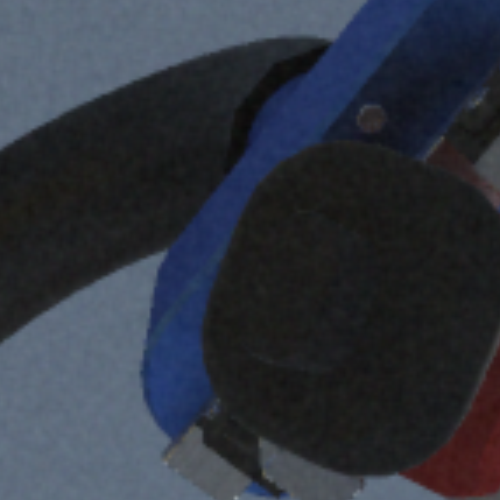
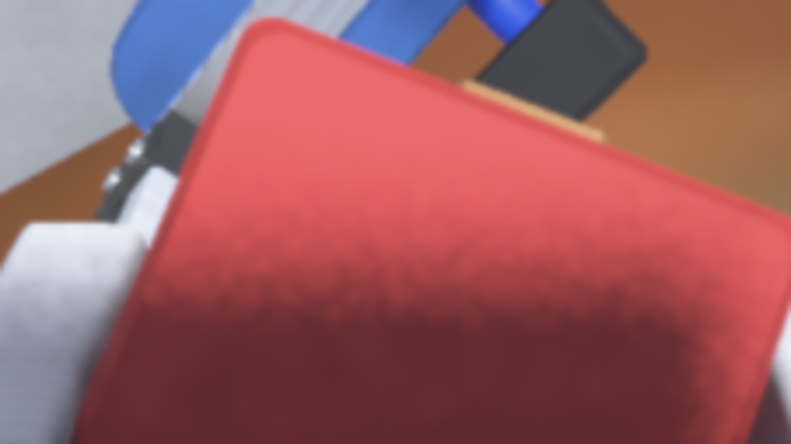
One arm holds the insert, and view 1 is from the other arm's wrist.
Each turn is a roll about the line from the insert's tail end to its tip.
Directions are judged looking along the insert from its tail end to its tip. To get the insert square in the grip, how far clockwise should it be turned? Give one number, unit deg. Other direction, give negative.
-20
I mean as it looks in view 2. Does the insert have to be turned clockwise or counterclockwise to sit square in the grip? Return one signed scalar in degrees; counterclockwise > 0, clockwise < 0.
+20
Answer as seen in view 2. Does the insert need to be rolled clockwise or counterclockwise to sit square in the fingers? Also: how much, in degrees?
counterclockwise, 20 deg
